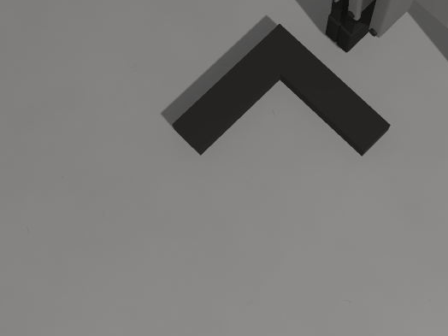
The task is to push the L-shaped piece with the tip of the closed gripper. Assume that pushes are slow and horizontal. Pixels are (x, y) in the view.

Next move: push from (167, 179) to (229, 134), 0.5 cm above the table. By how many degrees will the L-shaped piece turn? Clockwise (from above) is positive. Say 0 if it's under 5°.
0
